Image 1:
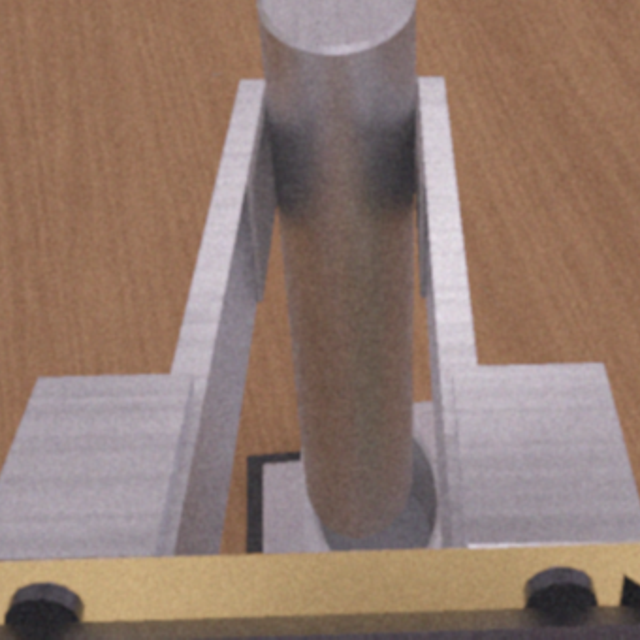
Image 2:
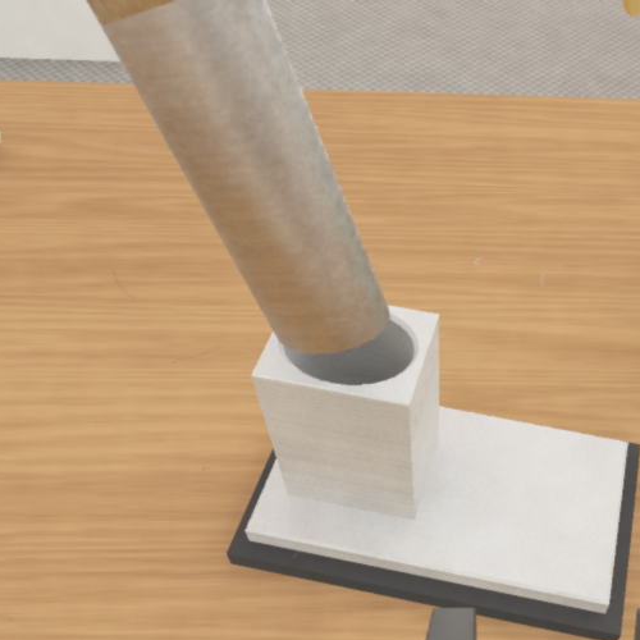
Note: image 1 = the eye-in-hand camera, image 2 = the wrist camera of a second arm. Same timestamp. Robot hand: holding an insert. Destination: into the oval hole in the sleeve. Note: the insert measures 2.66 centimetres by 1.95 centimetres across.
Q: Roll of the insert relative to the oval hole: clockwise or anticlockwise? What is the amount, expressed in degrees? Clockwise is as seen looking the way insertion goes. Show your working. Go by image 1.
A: Across its tip, its midline runs from [309, 474] to [408, 471]
Matched to the oval hole, that would run from [309, 476] to [408, 469]
So it's rolled about 3° clockwise
So: clockwise, 3°

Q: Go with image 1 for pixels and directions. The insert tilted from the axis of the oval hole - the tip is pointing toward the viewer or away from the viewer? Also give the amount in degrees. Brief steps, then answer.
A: If it were straight, the insert would be seen about 18° from end-on
It's seen about 34° from end-on
Its tail end leans 34 - 18 = 16° away from the viewer, so its tip points toward the viewer
So: toward, 16°

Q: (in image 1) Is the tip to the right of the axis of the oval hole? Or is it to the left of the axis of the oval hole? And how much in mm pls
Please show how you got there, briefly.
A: Tip at [358, 472], oval hole at [376, 495]
Gap along the axis ≈ 8.4 mm
Pushed straight in, it lands at [360, 487]
Its miss has a component of 15.5 px to the left
Scale that way ≈ 5.34 px/mm
Offset = 15.5 / 5.34 = 2.9 mm
So: left, 2.9 mm

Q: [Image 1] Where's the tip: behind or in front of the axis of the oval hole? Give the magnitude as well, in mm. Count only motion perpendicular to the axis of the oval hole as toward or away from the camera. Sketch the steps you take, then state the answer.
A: Image 1: tip at [358, 472], oval hole at [376, 495]
Image 2: tip at [332, 323], oval hole at [348, 342]
Let g be the gap along the axis, d the offset away from image 1's camera, and s the offset to the right in image 1
s ≈ -2.9 mm
In image 1 it looks 4.1 mm out along the axis: 0.29 g + 0.96 d + 0.02 s = 4.1
In image 2 it looks 4.3 mm out along the axis: 0.69 g + 0.26 d + 0.68 s = 4.3
Solving: g = 8.4 mm, d = 1.8 mm
So: behind, 1.8 mm

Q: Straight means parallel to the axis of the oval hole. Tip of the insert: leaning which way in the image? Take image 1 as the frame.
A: Left

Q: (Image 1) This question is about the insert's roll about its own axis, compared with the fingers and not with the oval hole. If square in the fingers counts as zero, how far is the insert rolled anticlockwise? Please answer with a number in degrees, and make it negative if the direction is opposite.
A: 0

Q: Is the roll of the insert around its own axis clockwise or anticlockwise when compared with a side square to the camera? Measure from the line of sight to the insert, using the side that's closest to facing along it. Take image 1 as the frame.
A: clockwise
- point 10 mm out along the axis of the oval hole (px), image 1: [375, 478]
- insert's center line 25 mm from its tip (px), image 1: [354, 385]
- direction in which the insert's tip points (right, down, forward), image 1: [-0.01, 0.79, 0.62]
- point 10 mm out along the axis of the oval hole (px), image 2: [344, 310]
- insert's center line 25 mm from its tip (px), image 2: [285, 224]
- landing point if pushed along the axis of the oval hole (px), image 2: [337, 350]

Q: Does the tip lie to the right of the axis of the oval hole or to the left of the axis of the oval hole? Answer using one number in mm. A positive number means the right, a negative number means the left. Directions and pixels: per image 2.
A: -2.8

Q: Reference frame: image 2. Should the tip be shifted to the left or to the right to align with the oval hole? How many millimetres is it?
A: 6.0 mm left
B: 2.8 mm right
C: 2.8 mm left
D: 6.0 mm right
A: B
